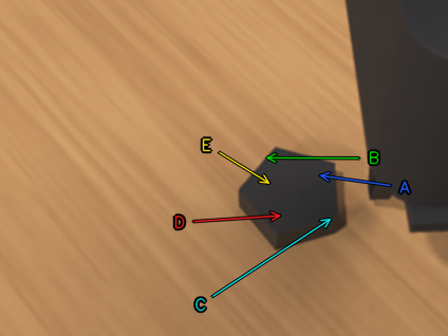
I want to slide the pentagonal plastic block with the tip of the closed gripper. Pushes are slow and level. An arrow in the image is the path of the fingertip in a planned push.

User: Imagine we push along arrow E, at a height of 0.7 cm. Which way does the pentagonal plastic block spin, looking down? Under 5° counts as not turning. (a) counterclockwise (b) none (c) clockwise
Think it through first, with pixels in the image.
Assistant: The push goes from [219, 152] to [268, 182].
In the image, it goes mostly right.
The center of mass is at [292, 197].
The push's line passes through the center of mass.
Pushing right, through the center of mass, slides it with almost no turn.
Answer: b
